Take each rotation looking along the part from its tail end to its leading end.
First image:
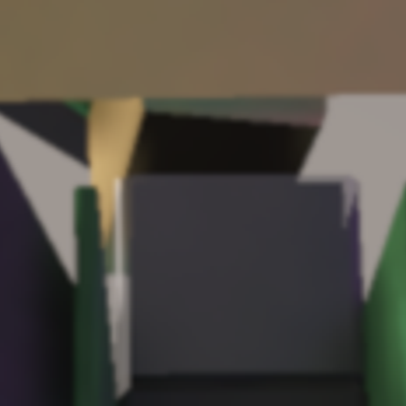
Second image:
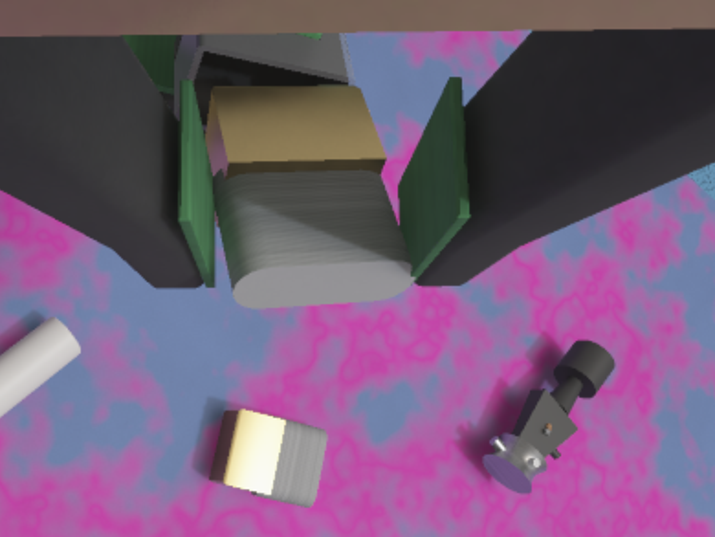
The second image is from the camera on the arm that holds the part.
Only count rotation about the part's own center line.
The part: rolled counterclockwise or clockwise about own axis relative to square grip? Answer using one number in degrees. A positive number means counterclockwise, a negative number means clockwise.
-10

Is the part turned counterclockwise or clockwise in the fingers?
clockwise
